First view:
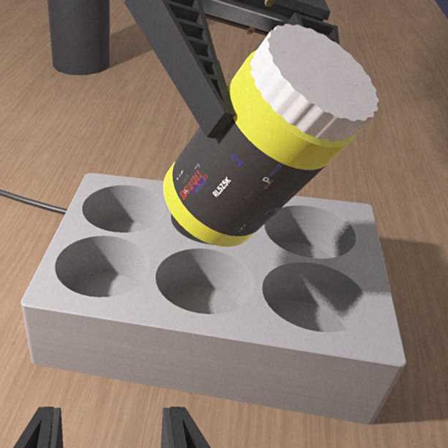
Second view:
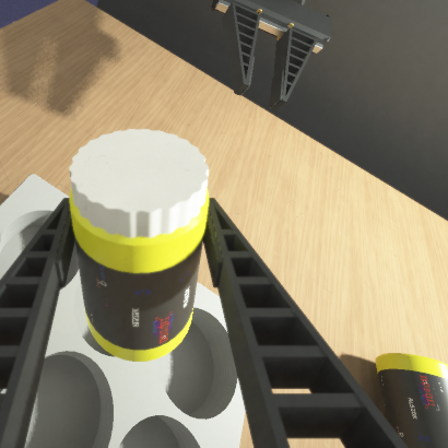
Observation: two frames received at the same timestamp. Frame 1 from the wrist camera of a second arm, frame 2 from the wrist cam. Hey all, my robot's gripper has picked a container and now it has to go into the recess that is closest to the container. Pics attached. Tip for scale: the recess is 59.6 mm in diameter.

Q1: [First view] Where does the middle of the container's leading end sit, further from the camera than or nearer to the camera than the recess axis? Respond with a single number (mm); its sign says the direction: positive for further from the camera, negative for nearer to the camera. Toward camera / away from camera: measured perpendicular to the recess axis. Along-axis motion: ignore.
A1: 7.9
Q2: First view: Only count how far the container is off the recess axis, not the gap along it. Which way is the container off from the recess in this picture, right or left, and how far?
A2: Left, 3.1 mm
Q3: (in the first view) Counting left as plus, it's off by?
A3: 3.1 mm
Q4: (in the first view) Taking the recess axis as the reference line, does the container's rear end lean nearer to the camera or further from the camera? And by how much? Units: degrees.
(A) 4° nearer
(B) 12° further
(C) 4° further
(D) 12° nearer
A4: D
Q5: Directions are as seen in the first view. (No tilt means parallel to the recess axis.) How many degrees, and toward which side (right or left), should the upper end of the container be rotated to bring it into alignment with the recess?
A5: 25° to the left
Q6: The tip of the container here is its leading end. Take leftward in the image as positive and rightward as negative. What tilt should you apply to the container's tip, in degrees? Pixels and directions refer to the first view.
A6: -25°
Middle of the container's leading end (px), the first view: [208, 204]
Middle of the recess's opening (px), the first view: [204, 279]
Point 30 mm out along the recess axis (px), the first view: [209, 240]
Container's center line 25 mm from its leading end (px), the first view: [233, 176]
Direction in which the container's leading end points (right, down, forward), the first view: [-0.36, 0.47, 0.80]
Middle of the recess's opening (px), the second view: [117, 302]
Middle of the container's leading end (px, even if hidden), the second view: [139, 302]
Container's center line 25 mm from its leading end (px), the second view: [139, 273]
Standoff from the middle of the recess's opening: 49.1 mm
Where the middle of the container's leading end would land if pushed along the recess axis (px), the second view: [116, 317]
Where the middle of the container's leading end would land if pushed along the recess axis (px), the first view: [200, 270]
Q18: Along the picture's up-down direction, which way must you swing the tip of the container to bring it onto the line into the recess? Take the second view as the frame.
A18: Upward
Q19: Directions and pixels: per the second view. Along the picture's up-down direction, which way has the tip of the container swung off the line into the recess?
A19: Downward
